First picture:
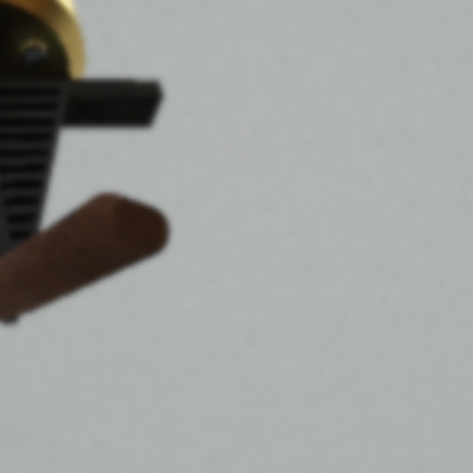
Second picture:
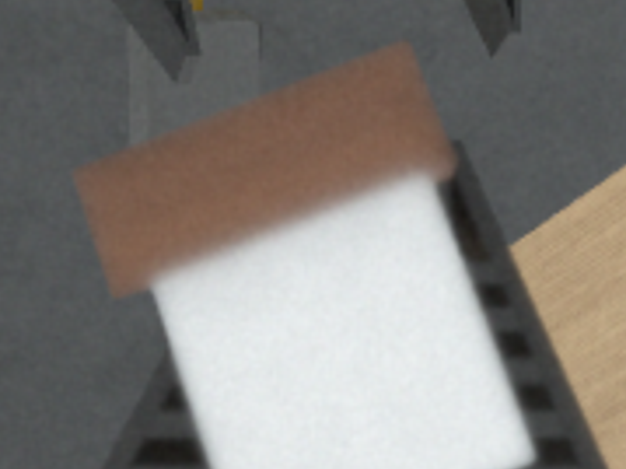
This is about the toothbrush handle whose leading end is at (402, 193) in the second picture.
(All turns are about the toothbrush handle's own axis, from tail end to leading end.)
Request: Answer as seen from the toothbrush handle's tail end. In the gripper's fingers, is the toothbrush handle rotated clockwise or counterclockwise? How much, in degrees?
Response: counterclockwise, 21°
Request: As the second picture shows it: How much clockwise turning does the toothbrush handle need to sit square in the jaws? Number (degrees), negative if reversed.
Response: 21
